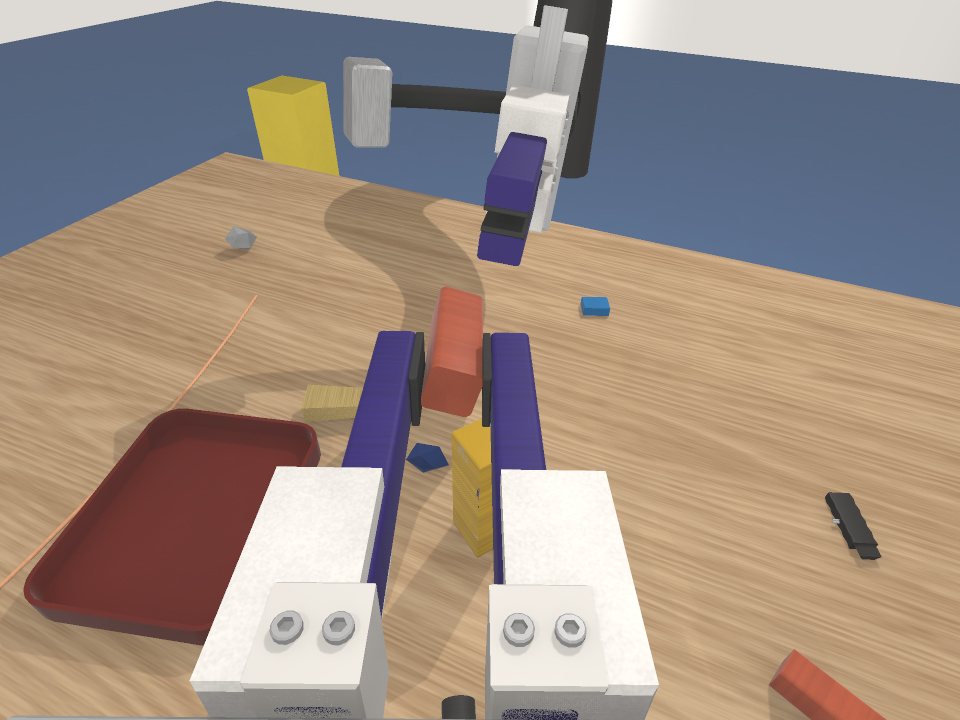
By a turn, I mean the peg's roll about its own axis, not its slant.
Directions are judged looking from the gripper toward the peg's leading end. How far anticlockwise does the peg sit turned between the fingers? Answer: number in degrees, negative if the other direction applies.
-16

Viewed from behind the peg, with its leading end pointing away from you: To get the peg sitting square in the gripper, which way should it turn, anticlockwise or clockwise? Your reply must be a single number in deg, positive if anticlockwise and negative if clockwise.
16

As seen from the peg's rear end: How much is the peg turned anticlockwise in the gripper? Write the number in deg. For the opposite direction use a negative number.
-16
